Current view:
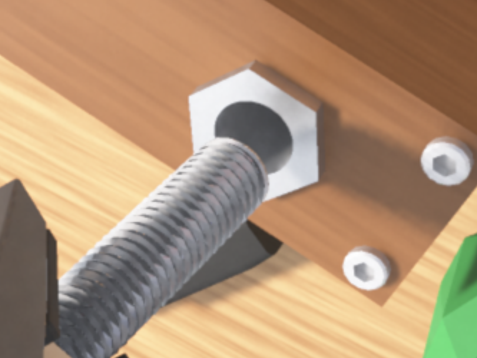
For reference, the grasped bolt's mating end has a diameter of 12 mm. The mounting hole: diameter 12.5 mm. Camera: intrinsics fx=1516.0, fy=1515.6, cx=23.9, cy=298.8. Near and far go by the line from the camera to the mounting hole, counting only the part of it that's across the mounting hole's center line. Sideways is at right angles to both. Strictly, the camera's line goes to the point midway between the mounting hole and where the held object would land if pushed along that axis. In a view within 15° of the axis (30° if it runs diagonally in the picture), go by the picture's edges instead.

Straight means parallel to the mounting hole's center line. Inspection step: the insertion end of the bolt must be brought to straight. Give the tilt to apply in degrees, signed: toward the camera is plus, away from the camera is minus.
-4°
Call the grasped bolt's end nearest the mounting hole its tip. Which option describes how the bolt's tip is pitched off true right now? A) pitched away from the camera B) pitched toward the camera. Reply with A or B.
B
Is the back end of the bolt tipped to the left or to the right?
left
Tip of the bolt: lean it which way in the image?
Left
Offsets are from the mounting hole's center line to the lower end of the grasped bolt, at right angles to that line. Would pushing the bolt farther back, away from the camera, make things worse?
No
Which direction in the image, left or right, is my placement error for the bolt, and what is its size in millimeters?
Right, 0.9 mm
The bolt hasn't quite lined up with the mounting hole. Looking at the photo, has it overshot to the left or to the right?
It has overshot to the right.
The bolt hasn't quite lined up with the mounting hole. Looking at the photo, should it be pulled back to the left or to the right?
It should be pulled back to the left.
